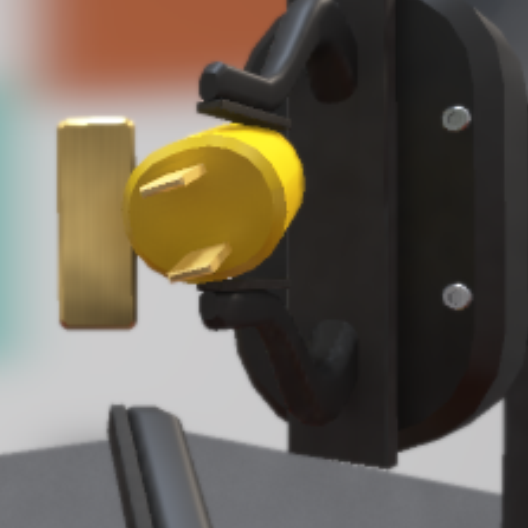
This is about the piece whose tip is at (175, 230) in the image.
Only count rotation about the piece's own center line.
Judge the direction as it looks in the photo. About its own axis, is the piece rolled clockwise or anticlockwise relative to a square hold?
Anticlockwise
